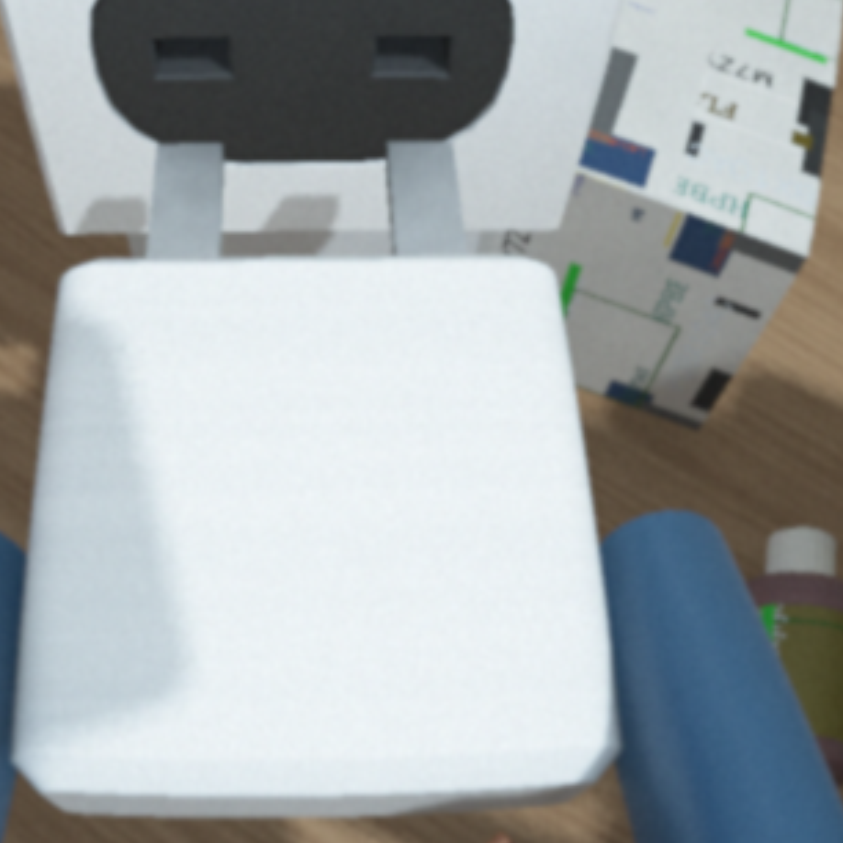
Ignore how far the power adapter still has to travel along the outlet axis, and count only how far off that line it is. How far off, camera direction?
4 mm too far from the camera.
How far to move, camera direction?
4 mm toward the camera.
